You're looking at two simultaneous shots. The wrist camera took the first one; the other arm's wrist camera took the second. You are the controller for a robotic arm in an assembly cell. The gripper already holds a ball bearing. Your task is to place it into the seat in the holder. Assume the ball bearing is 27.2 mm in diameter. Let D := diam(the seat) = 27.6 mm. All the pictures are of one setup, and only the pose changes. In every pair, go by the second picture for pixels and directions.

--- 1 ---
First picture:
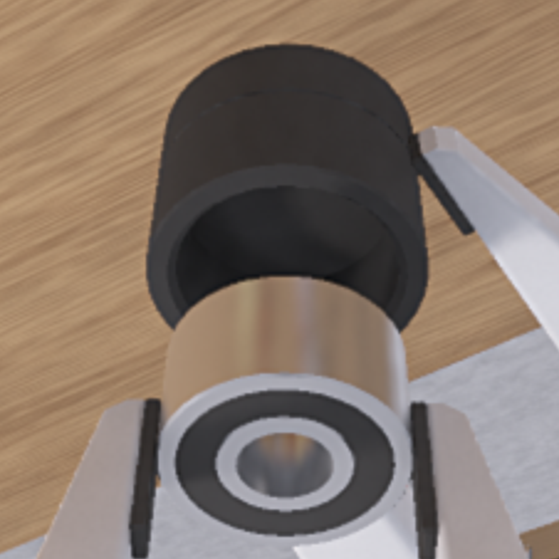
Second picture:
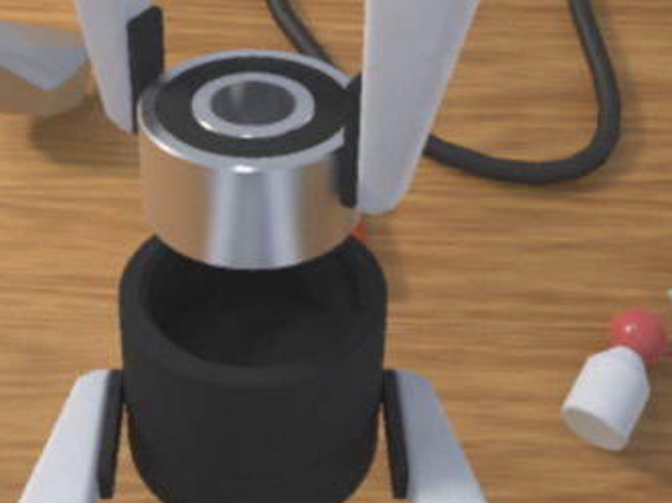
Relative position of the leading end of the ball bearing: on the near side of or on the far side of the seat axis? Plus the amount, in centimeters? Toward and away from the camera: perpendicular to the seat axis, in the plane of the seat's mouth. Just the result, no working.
0.00 cm

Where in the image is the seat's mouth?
(253, 283)

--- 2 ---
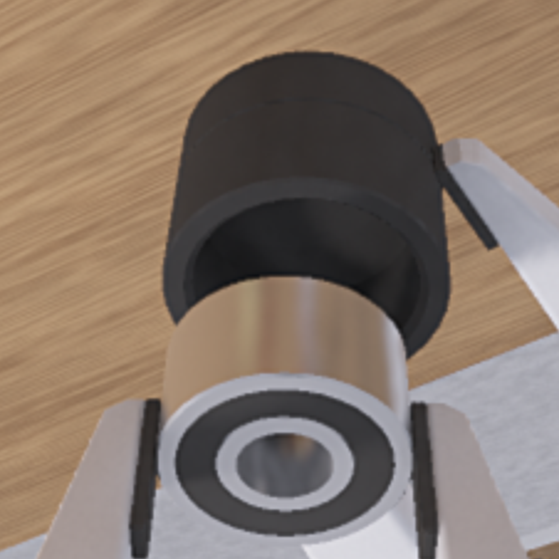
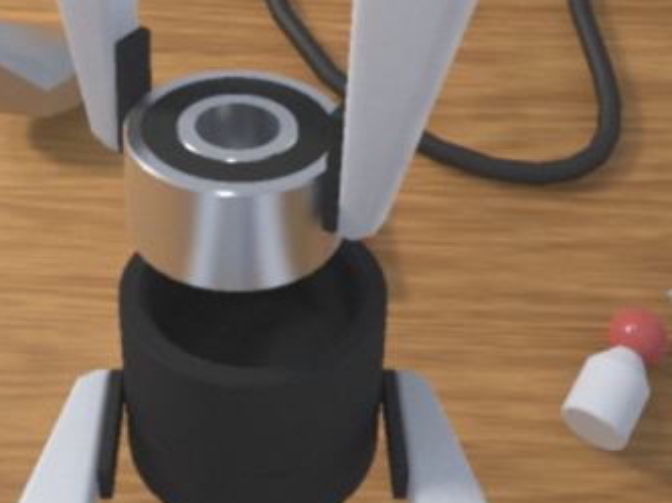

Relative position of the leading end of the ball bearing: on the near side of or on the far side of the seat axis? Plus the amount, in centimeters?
Far side, 0.02 cm

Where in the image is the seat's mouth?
(253, 283)

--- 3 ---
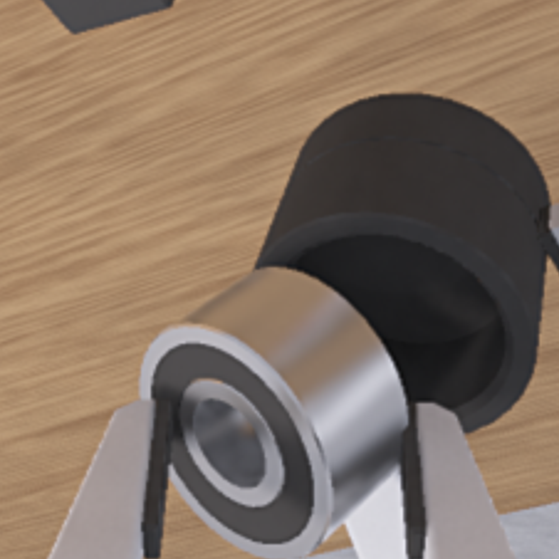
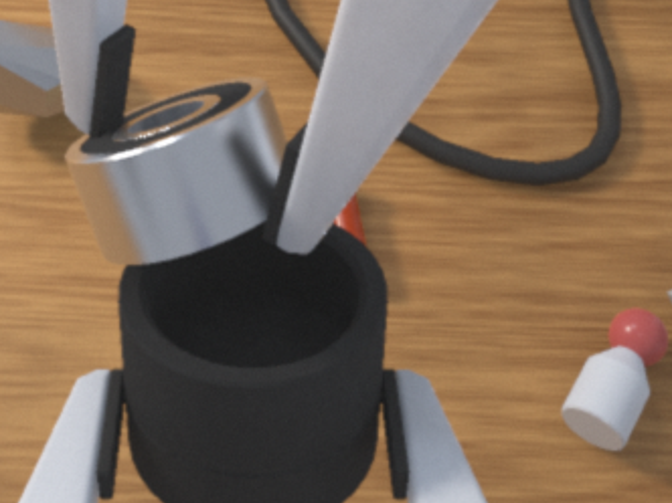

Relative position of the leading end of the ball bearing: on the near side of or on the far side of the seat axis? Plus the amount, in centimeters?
Far side, 0.36 cm

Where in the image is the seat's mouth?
(253, 283)

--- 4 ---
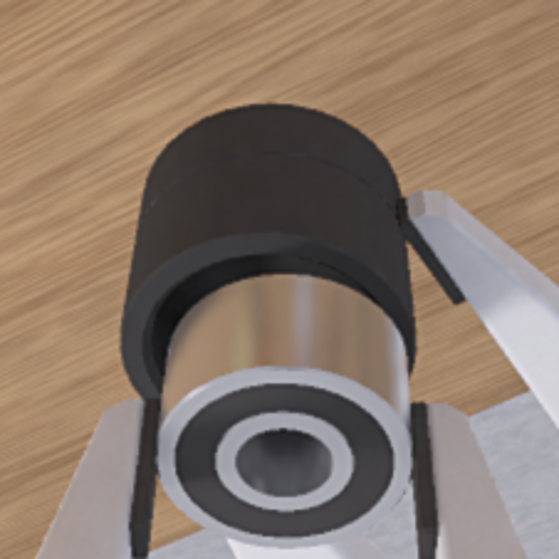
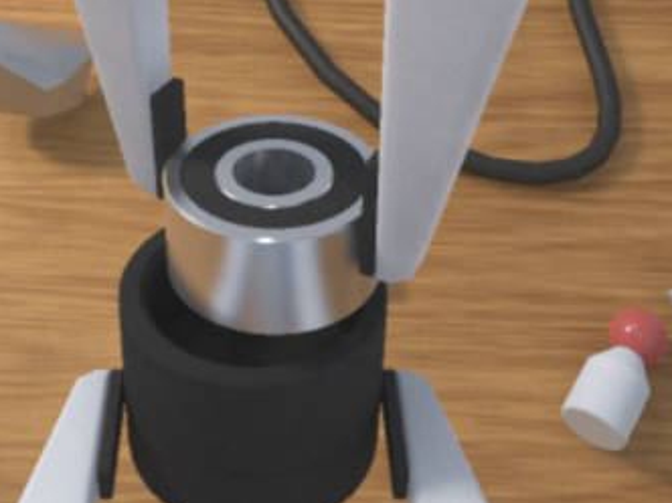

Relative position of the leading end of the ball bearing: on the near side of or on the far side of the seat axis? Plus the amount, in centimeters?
Far side, 0.02 cm

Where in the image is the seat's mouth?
(253, 283)
